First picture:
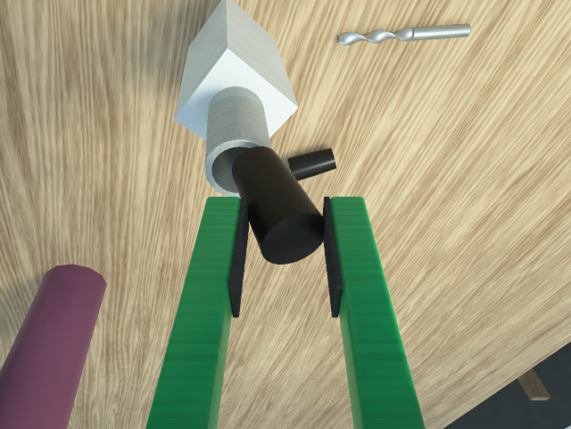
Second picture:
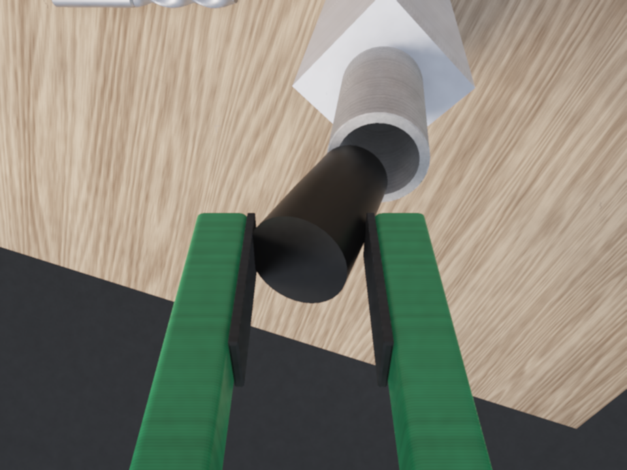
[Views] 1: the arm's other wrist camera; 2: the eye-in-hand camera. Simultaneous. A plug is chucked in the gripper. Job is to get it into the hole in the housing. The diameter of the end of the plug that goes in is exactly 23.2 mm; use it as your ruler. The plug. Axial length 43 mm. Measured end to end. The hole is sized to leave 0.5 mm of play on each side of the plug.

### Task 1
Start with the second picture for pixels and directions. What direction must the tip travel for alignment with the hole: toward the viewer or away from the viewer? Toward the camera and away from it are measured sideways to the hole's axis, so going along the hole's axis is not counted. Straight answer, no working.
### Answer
toward
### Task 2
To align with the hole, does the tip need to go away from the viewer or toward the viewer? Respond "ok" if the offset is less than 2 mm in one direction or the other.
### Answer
toward
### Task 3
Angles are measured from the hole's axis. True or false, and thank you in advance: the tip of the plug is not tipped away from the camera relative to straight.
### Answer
False
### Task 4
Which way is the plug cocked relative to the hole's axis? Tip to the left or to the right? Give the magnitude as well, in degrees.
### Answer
14° right
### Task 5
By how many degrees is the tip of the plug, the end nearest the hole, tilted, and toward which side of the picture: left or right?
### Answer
14° to the right
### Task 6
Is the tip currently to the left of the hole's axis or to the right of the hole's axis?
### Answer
left
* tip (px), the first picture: [256, 167]
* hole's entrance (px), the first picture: [240, 171]
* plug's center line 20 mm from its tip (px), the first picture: [272, 197]
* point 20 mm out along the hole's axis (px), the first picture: [241, 200]
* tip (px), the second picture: [352, 178]
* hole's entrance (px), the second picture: [377, 160]
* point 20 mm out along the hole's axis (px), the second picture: [375, 198]
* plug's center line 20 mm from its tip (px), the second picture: [329, 212]
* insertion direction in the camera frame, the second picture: [0.13, -0.62, 0.78]
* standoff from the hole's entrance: 0.004 m
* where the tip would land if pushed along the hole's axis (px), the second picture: [353, 170]
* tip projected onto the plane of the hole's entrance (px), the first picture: [255, 162]
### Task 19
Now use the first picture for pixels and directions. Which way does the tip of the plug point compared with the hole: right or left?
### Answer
Left
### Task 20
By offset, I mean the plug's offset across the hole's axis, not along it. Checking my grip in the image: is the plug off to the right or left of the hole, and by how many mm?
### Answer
Right, 7 mm
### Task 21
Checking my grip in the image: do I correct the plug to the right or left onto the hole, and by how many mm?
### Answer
Left, 7 mm
